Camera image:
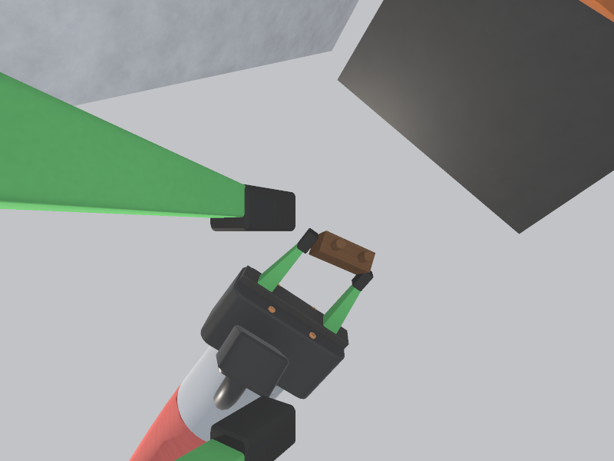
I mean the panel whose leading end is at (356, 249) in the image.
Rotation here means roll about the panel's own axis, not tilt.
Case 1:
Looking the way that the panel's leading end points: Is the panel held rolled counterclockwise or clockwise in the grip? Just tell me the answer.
clockwise
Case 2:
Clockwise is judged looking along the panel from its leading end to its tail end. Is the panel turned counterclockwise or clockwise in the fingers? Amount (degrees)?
12° counterclockwise
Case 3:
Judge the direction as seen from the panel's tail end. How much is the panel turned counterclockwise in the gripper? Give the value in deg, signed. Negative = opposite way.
-12
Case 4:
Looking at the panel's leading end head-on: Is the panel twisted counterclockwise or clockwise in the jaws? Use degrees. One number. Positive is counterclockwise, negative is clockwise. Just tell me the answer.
12
